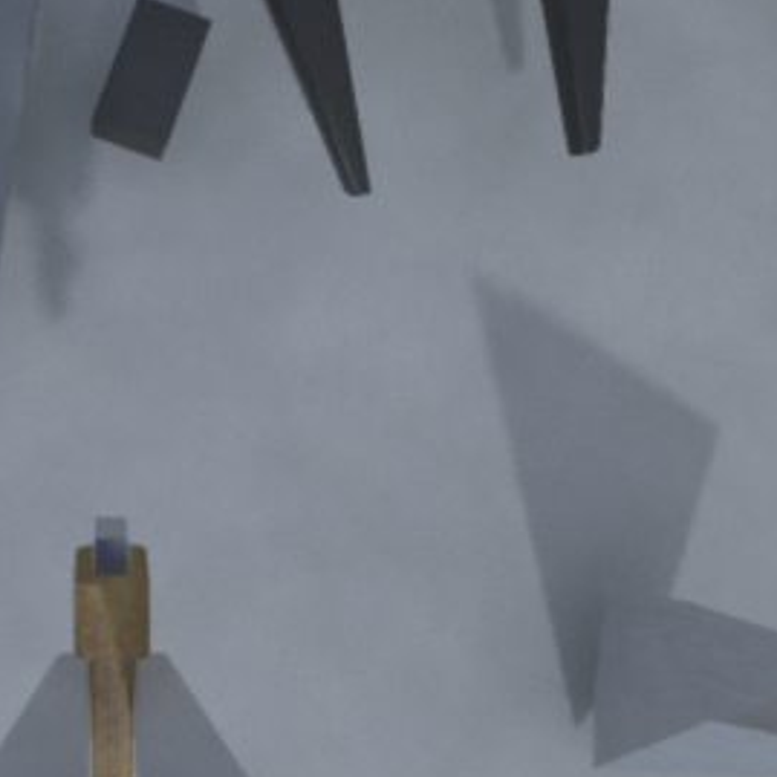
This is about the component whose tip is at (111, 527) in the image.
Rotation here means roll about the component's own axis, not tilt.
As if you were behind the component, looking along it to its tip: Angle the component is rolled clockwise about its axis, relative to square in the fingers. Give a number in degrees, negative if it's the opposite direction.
0.0
